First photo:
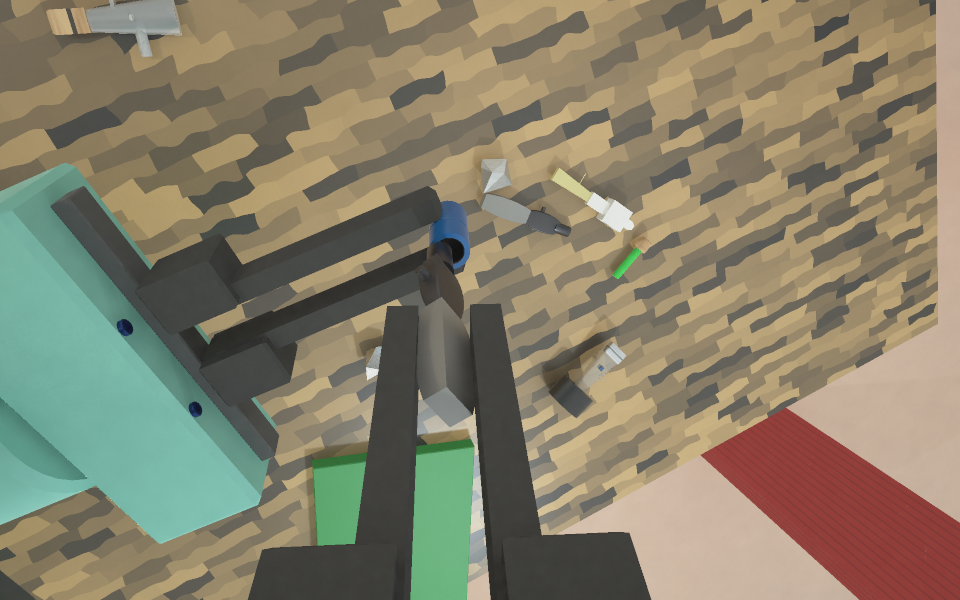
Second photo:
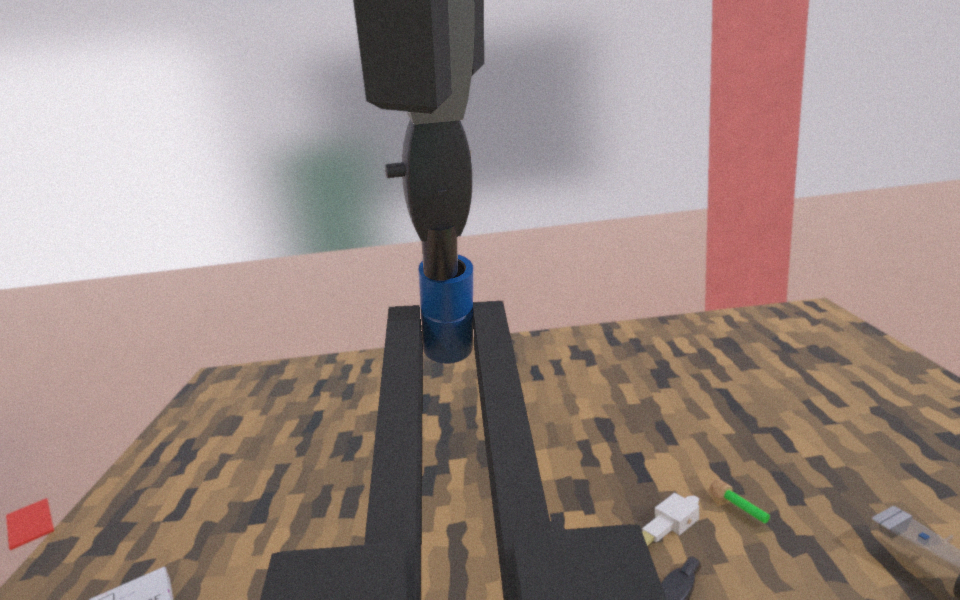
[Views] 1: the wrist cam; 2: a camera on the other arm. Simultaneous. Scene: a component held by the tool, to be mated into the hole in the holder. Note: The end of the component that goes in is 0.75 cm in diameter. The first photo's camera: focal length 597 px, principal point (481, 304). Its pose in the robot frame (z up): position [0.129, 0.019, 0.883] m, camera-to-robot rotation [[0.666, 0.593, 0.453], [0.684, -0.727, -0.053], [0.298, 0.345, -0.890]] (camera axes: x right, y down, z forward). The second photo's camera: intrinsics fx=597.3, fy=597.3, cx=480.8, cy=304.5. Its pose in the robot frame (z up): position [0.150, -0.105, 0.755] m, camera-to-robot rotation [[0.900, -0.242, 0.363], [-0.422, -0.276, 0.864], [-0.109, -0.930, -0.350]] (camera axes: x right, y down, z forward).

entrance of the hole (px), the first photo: (449, 251)
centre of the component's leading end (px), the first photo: (439, 252)
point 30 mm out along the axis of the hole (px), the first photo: (451, 307)
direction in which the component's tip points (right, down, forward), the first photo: [-0.09, -0.53, 0.84]
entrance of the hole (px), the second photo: (445, 267)
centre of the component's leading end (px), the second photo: (440, 271)
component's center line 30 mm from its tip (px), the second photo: (435, 136)
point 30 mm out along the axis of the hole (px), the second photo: (442, 136)
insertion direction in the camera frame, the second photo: [-0.01, 0.80, 0.60]
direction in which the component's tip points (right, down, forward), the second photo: [-0.01, 0.81, 0.58]
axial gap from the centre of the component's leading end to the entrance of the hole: 0.8 mm
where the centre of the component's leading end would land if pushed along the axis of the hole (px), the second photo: (440, 274)
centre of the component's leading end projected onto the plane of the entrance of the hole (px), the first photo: (439, 251)
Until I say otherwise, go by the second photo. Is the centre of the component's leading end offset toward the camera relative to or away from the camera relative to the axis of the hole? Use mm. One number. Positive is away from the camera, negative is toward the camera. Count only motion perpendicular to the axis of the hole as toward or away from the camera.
-2.8
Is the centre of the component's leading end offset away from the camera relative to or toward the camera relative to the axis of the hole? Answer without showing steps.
toward
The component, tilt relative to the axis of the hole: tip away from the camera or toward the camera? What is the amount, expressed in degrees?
toward, 1 deg
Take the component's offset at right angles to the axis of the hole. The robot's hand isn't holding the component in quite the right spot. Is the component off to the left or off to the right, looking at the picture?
It's off to the left.
